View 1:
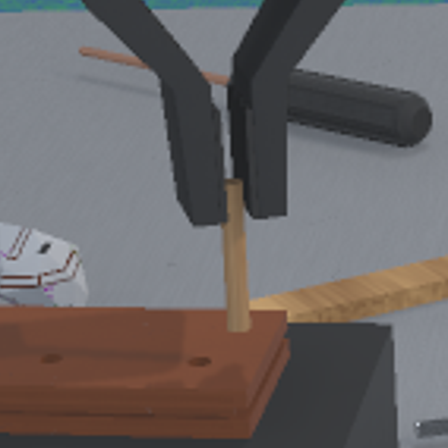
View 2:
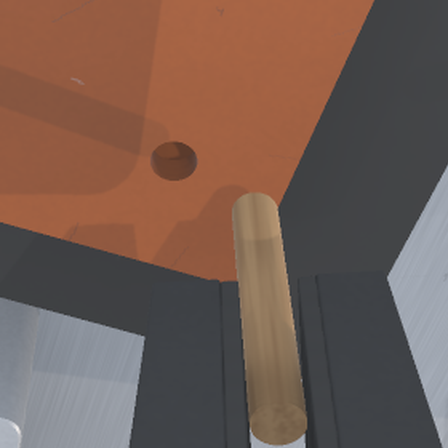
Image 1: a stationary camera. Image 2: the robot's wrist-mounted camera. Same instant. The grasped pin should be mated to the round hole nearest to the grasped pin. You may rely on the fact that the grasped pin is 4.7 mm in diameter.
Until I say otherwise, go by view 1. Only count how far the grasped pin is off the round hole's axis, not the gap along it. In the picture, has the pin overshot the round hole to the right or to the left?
It has overshot to the right.
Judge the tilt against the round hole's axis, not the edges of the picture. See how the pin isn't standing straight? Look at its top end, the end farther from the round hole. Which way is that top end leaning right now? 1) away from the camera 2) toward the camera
1
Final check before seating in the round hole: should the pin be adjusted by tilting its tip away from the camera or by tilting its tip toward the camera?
It should be adjusted by tilting its tip 2° away from the camera.
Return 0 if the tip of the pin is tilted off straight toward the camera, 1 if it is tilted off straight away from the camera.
0
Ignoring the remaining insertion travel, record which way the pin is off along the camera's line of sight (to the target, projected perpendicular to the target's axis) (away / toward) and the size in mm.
Toward, 0.8 mm
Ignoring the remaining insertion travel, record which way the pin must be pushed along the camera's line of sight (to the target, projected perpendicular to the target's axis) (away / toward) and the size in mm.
Away, 0.8 mm
